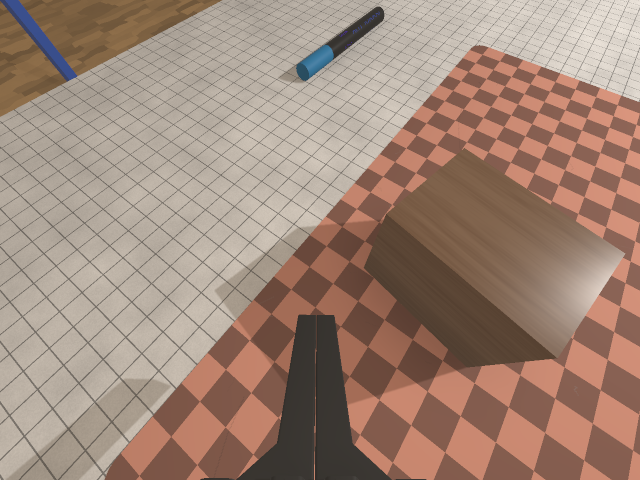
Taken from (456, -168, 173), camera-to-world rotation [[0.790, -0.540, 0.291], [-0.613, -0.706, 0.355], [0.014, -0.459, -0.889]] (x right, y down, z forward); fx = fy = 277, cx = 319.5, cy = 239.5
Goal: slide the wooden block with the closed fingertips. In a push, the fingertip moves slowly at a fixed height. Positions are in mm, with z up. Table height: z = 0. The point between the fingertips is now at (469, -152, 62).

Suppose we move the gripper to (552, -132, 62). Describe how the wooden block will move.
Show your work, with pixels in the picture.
The push goes from (316, 324) to (423, 187).
In the picture, it goes mostly up.
The center of mass is at (465, 262). Projected to the push's height, it's at (495, 238).
The push's line passes left of the center of mass.
Pushing up, left of the center of mass, turns it clockwise.
Answer: It slides, and turns clockwise by about 30° (seen from above).
